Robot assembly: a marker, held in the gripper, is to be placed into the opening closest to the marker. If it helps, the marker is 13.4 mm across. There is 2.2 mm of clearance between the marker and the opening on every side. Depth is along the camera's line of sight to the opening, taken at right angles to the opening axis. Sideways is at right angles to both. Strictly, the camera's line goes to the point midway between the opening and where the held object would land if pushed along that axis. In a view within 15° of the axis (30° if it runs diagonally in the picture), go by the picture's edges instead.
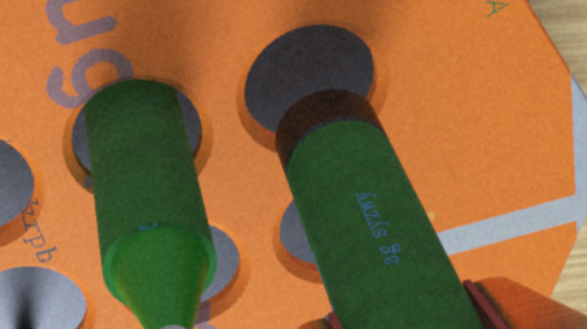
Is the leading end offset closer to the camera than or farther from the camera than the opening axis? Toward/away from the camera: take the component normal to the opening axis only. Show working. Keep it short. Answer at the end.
Leading end at (324,130), opening at (312,91)
Gap along the axis ≈ 5.6 mm
Pushed straight in, it lands at (315,108)
Its miss has a component of 17.3 px farther from the camera
Scale that way ≈ 6.35 px/mm
Offset = 17.3 / 6.35 = 2.7 mm
Final answer: Farther

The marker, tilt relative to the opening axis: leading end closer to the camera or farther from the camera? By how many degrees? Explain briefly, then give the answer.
If it were straight, the marker would be seen about 34° from end-on
It's seen about 34° from end-on
Its back end leans 34 - 34 = 0°
Final answer: 0°

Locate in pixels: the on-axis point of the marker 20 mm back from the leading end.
(362,220)

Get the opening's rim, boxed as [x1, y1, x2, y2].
[246, 29, 379, 148]

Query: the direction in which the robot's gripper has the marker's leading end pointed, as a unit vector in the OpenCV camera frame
[-0.08, -0.63, 0.77]

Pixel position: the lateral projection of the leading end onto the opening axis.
(322,112)
